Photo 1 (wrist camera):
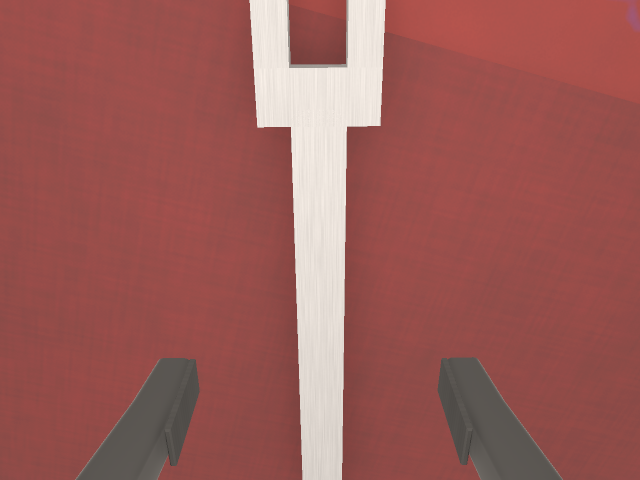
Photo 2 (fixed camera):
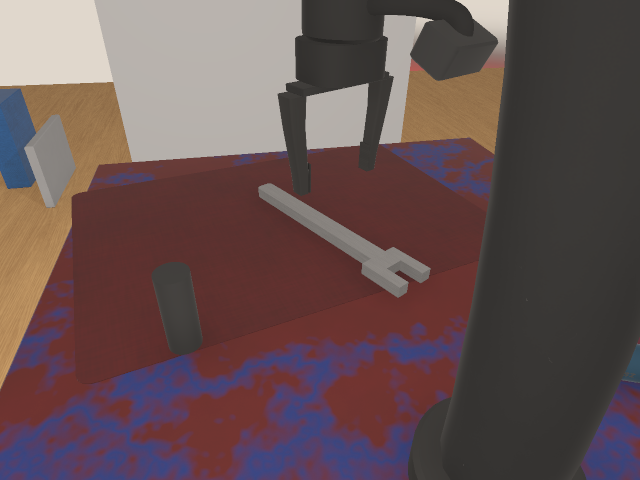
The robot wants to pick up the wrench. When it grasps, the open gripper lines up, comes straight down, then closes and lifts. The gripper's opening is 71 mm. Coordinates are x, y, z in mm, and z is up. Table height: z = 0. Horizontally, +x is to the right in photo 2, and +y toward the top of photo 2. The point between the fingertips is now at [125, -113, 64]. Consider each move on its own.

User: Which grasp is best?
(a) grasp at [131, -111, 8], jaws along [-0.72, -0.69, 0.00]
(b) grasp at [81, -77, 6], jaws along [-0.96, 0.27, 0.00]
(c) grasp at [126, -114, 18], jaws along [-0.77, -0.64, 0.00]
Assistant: (a)

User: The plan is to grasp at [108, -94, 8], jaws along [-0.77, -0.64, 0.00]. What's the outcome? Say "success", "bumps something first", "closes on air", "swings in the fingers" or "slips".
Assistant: success

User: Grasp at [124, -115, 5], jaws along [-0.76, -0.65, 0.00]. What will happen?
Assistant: It's held firmly, and lifts cleanly.

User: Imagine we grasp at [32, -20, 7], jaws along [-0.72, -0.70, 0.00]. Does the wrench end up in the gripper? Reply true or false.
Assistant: false

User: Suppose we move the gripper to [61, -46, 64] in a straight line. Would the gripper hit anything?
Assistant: No

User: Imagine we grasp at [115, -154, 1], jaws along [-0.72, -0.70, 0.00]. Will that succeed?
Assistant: No

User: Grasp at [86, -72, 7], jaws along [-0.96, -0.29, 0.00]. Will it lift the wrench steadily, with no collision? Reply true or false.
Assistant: false

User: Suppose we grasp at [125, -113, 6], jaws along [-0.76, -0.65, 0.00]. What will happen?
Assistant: It's held firmly, and lifts cleanly.

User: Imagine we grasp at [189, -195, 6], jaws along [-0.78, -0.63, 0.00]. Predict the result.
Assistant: It swings in the fingers, since they grip too far from its center of mass.

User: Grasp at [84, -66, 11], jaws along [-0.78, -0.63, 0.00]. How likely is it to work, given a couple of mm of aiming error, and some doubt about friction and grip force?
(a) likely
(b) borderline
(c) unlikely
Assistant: b

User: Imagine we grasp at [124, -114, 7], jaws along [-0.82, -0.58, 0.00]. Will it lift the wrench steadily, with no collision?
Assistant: Yes.
